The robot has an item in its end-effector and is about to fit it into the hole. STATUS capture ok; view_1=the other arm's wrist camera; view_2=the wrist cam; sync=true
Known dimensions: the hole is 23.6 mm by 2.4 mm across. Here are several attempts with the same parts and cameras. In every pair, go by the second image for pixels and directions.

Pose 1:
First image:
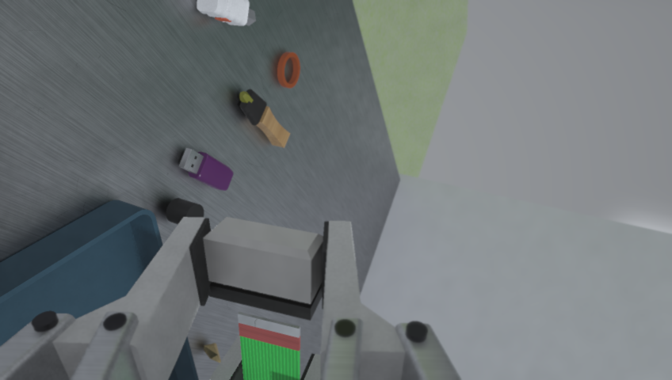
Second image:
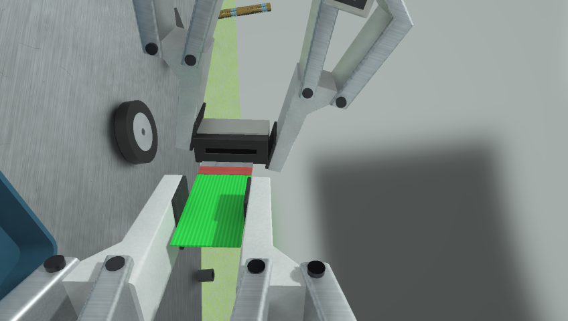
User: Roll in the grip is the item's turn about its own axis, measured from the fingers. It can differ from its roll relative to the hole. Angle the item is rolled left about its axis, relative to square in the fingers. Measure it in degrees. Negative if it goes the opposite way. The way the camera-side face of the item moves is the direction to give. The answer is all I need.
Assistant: 0
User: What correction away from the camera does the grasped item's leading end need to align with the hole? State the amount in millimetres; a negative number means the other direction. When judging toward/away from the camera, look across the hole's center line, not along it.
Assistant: 0.0
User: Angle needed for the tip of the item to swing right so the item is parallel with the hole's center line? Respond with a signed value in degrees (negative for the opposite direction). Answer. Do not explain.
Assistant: 0

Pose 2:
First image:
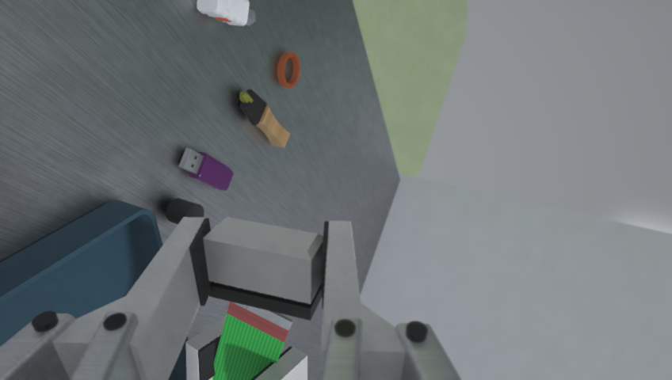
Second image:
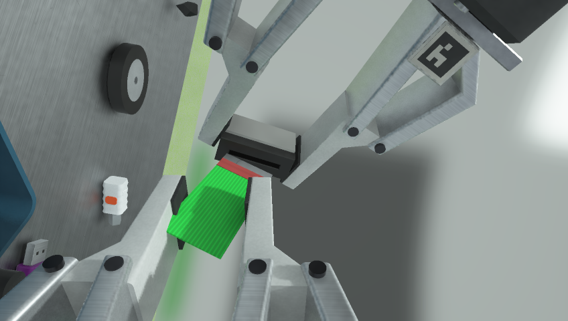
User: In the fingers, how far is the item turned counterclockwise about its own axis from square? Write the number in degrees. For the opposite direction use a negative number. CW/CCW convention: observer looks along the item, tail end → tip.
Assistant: -17
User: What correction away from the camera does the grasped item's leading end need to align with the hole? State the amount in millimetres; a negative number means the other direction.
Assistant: 0.4
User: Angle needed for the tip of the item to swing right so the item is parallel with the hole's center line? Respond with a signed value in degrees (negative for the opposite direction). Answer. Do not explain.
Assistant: -16
